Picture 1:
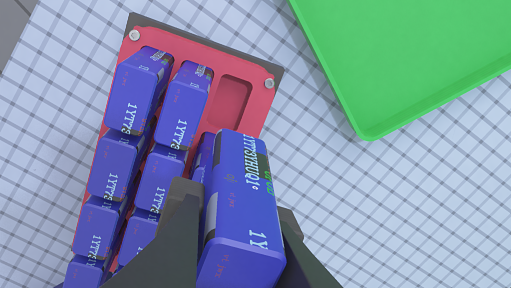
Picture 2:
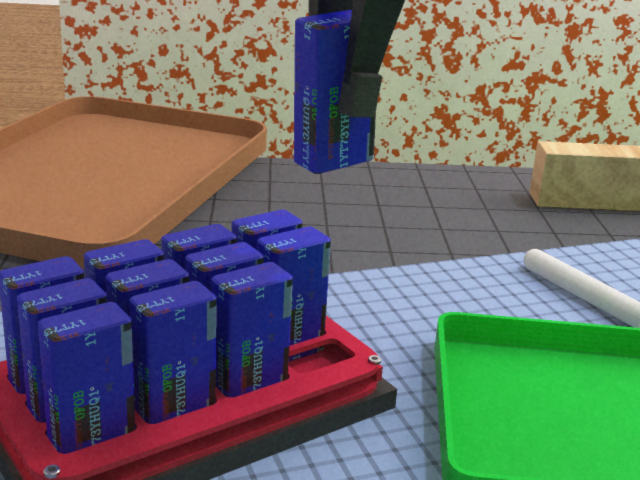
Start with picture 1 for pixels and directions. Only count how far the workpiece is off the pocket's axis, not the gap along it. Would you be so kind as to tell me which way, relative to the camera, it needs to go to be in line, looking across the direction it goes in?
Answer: Away from the camera
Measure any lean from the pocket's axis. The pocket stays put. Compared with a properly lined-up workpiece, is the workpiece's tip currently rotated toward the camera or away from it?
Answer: The tip is rotated 3° toward the camera.
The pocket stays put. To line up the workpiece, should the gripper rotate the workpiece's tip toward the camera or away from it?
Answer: Rotate the tip 3° away from the camera.
